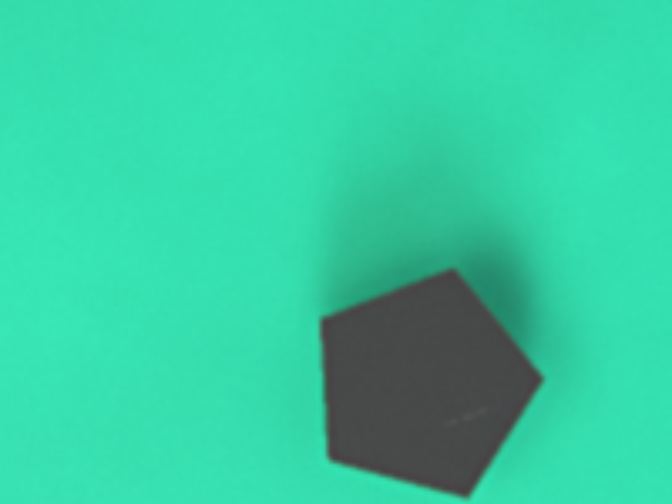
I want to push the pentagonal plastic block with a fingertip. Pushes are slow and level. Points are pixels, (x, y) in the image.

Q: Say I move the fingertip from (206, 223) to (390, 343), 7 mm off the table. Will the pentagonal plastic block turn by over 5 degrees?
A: No.
